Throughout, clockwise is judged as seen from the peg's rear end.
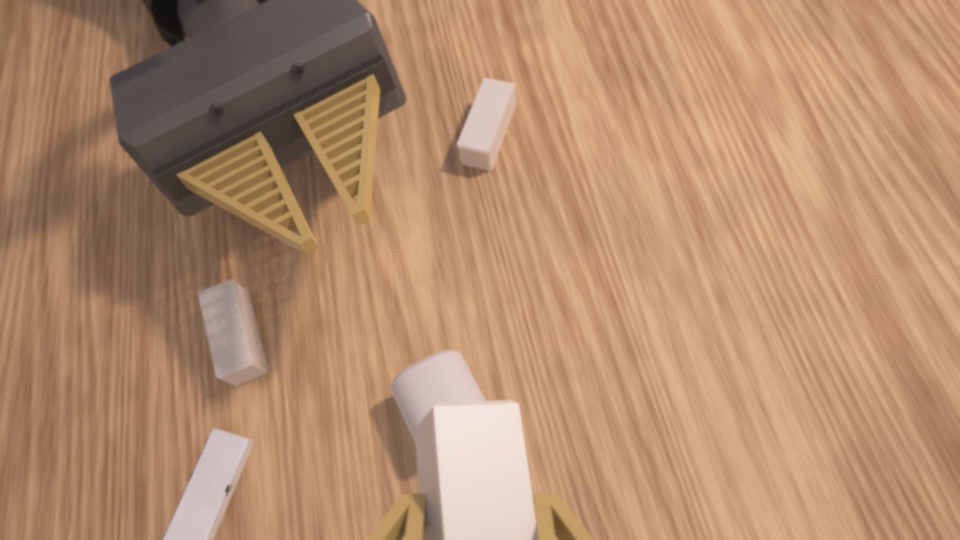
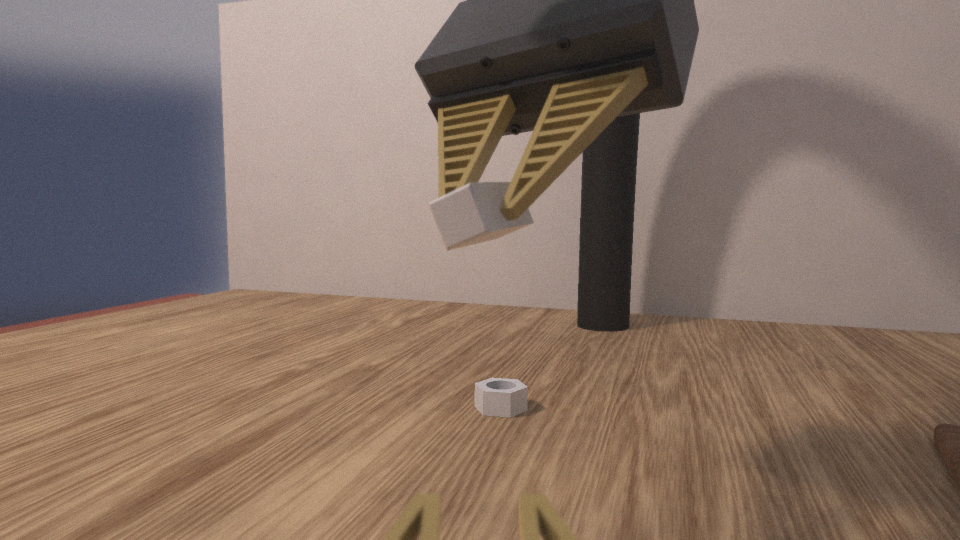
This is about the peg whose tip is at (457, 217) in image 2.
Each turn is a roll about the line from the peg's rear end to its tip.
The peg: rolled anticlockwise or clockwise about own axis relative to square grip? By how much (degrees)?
17.1 degrees clockwise
